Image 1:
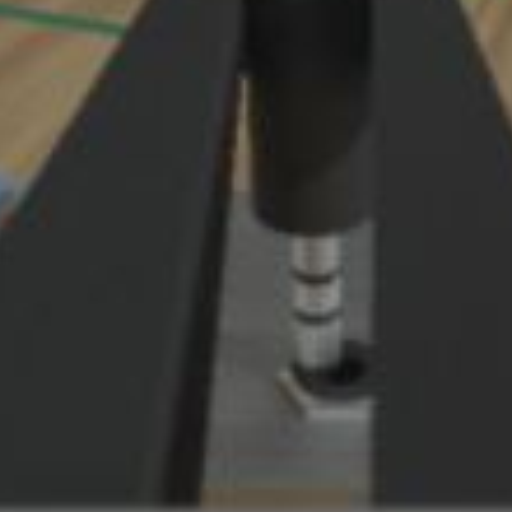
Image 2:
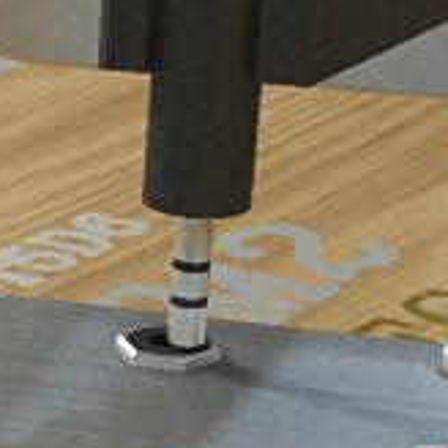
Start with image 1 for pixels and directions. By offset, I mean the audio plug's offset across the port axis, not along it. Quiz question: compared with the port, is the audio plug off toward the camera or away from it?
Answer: Away from it

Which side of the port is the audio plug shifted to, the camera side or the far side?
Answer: The far side, 1 mm.

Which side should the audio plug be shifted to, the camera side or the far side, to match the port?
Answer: The camera side, 1 mm.

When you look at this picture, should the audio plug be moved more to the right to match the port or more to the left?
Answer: right

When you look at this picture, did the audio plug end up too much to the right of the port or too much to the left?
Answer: left
